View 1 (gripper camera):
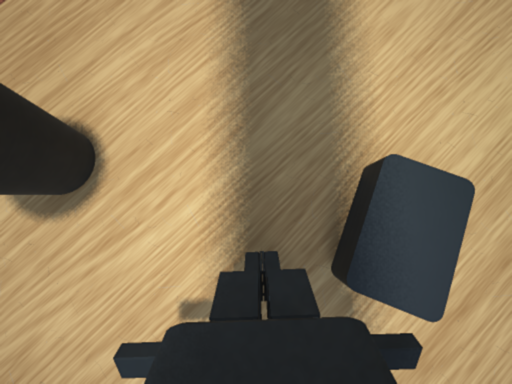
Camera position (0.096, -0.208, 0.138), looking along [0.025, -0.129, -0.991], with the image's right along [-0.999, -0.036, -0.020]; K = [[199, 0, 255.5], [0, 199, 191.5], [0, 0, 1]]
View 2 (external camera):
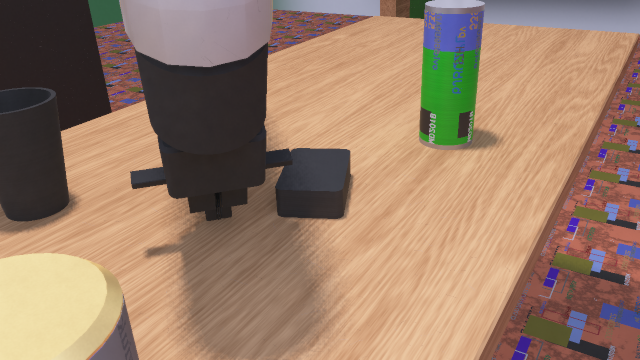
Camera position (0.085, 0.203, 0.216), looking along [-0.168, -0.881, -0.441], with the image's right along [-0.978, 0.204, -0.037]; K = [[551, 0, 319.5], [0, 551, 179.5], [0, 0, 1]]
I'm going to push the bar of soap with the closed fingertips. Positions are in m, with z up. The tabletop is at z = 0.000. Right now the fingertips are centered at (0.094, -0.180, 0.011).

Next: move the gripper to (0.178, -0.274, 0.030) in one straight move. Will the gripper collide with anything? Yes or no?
Yes

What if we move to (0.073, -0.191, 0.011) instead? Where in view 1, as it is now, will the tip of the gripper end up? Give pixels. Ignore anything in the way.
(296, 247)

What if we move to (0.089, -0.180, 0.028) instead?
(270, 272)
